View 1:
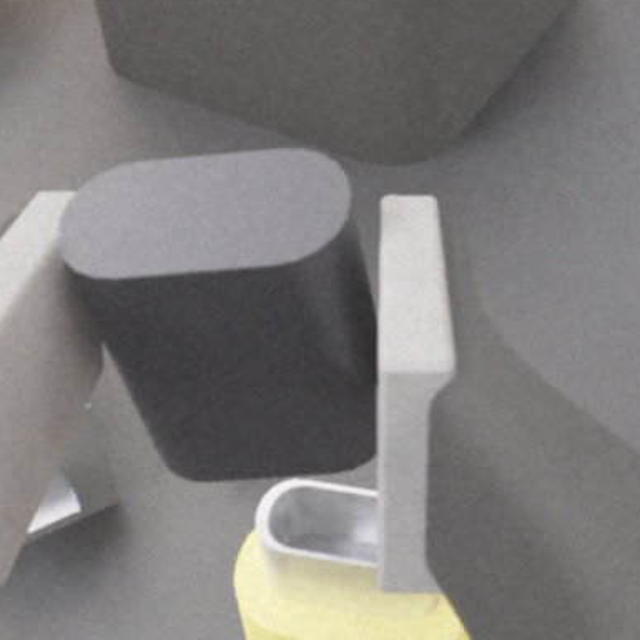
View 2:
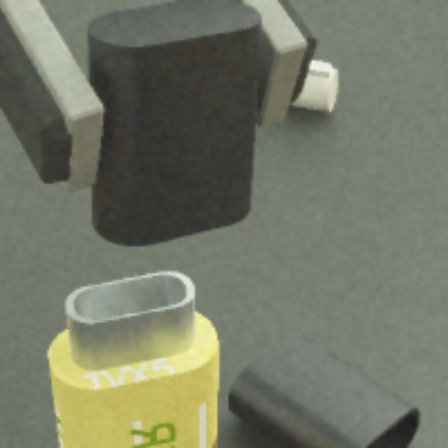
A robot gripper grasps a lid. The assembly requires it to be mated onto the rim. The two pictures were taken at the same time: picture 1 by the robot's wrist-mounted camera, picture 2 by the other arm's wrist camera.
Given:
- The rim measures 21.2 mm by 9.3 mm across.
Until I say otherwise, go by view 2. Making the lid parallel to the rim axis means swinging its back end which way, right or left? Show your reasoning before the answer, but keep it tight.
Leading end at (172, 215)
30 mm back along its center line: (175, 39)
If it were straight, that would be at (167, 48)
The difference has a component of 8.4 px right
At about 7.14 px/mm, that's 8.4 / 7.14 = 1.2 mm
Its back end leans asin(1.2 / 30) = 2° that way, so its leading end points left
=> Left
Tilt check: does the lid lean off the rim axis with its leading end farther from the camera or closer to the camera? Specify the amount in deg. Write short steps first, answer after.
If it were straight, the lid would be seen about 53° from end-on
It's seen about 59° from end-on
Its back end leans 59 - 53 = 6° farther from the camera, so its leading end points closer to the camera
=> Closer, 6°
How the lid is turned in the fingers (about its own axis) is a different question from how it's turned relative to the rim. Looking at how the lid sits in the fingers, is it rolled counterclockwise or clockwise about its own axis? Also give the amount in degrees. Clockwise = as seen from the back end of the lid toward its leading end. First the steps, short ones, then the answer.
Across its leading end, its midline runs from (97, 234) to (243, 198)
Square in the fingers, that would run from (96, 233) to (244, 198)
So it's rolled about 1° counterclockwise
=> Counterclockwise, 1°
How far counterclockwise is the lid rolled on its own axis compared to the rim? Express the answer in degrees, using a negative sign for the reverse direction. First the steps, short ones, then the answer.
Across its leading end, its midline runs from (97, 234) to (243, 198)
Matched to the rim, that would run from (91, 225) to (250, 206)
So it's rolled about 12° counterclockwise
=> 12
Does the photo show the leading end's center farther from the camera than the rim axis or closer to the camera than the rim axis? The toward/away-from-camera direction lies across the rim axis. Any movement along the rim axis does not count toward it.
Farther
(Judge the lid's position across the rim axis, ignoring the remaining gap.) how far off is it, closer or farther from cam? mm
farther, 0.8 mm
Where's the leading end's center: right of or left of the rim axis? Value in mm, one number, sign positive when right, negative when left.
7.1
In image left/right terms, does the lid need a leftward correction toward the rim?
Yes
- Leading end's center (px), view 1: (275, 421)
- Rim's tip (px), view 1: (349, 524)
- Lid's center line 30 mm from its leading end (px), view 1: (210, 233)
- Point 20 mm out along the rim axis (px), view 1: (336, 412)
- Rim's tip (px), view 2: (130, 296)
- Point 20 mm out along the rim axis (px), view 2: (124, 198)
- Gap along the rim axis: 15.8 mm
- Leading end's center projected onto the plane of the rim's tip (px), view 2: (174, 291)
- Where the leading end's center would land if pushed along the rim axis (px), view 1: (289, 507)
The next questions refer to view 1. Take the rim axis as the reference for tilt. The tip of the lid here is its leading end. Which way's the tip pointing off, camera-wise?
Away from the camera.
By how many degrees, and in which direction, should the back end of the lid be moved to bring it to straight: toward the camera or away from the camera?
4°, away from the camera
